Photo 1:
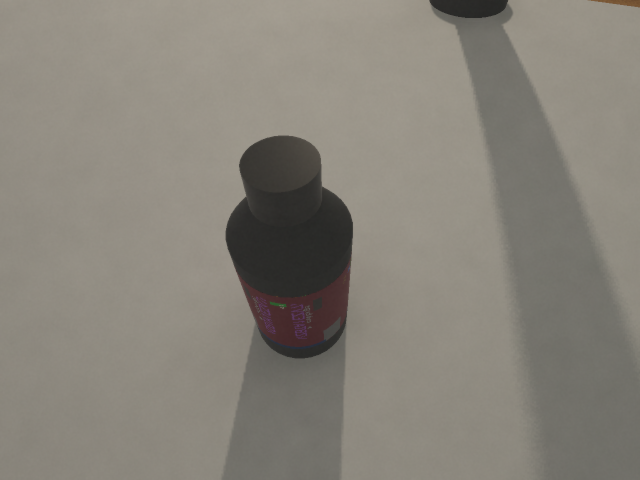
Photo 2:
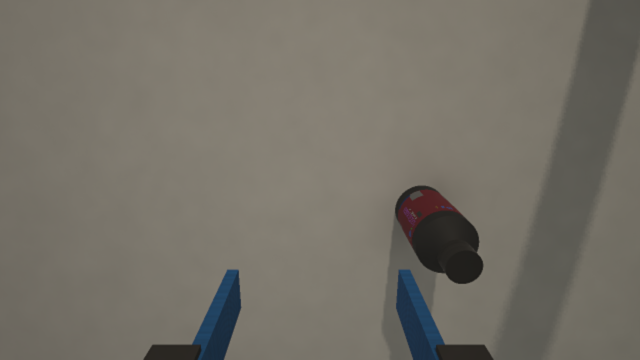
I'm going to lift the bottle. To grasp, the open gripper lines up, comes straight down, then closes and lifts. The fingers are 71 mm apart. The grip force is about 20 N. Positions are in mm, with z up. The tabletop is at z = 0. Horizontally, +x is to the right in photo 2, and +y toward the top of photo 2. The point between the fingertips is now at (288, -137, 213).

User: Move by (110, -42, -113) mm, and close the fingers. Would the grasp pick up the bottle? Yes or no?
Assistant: Yes

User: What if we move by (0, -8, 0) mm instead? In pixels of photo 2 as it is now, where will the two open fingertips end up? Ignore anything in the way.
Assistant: (241, 302) and (395, 302)

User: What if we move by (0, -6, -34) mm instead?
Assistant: (254, 261) and (383, 261)
